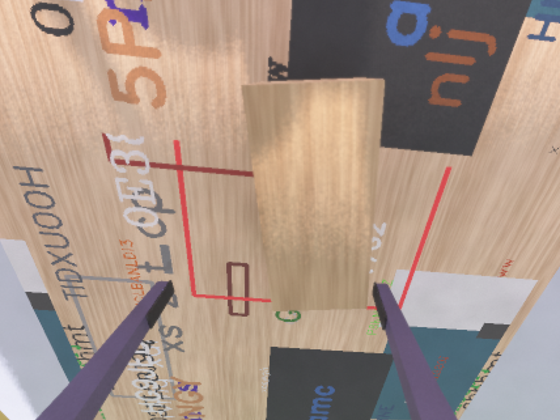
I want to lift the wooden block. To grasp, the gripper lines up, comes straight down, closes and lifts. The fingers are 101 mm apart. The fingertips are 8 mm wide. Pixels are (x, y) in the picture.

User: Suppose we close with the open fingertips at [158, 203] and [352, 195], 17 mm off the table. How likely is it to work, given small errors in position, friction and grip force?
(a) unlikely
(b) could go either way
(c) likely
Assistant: a
